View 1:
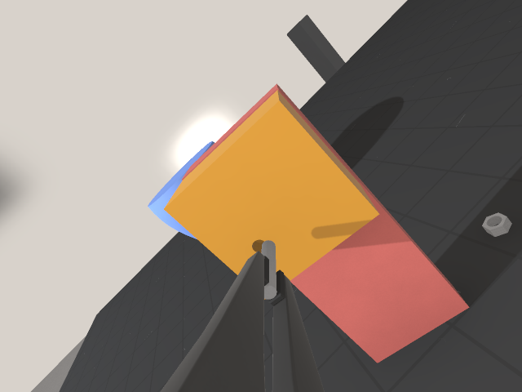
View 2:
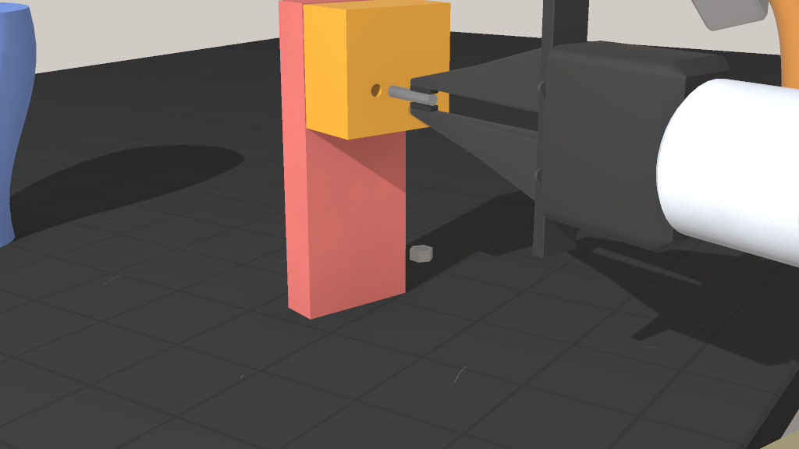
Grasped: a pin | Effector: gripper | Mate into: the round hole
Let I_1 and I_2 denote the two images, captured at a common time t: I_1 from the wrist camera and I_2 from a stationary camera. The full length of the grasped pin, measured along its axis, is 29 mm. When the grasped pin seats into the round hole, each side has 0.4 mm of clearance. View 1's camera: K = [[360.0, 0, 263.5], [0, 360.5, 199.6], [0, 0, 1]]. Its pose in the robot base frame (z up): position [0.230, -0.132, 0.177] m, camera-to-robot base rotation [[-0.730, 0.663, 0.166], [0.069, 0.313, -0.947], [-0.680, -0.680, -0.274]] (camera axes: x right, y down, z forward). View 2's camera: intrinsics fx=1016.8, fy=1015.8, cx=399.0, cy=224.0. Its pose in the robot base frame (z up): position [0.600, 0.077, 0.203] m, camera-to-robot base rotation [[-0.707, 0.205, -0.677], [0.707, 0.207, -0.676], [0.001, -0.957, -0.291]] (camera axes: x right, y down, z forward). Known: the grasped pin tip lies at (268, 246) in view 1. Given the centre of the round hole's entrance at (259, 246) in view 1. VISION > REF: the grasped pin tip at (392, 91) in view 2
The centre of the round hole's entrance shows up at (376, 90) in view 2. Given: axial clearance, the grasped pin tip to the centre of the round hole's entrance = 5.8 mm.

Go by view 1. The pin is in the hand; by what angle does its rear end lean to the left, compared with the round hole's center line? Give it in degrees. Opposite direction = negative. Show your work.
Tip at (268, 246)
20 mm back along its center line: (268, 275)
If it were straight, that would be at (268, 275)
The difference has a component of 0.0 px to the right
At about 2.87 px/mm, that's 0.0 / 2.87 = 0.0 mm
Its rear end leans asin(0.0 / 20) = 0° that way
Final answer: 0
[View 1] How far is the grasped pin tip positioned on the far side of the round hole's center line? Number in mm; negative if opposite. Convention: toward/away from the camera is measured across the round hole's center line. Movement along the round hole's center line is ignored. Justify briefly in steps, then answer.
View 1: tip at (268, 246), round hole at (259, 246)
View 2: tip at (392, 91), round hole at (376, 90)
Let g be the gap along the axis, d the offset away from view 1's camera, and s the offset to the right in view 1
s ≈ 3.7 mm
In view 1 it looks -0.2 mm out along the axis: 0.5 g + 0.86 d - 0.02 s = -0.2
In view 2 it looks 7.4 mm out along the axis: 0.62 g - 0.38 d + 0.69 s = 7.4
Solving: g = 5.7 mm, d = -3.5 mm
Final answer: -3.5
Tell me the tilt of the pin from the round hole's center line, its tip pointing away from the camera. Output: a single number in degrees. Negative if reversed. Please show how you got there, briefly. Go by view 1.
Tip at (268, 246)
20 mm back along its center line: (268, 275)
If it were straight, that would be at (268, 275)
The difference has a component of 0.0 px nearer to the camera
At about 2.41 px/mm, that's 0.0 / 2.41 = 0.0 mm
Its rear end leans asin(0.0 / 20) = 0° that way
Final answer: 0
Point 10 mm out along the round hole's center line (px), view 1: (258, 259)
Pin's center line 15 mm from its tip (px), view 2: (412, 95)
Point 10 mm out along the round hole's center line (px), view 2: (389, 93)
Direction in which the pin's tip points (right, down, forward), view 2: [-0.62, -0.23, 0.75]
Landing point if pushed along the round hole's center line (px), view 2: (384, 89)
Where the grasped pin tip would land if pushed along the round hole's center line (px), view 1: (268, 239)
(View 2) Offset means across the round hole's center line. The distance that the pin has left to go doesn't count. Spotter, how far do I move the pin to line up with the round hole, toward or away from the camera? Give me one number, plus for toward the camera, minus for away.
+4.9 mm
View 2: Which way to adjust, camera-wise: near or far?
Near.
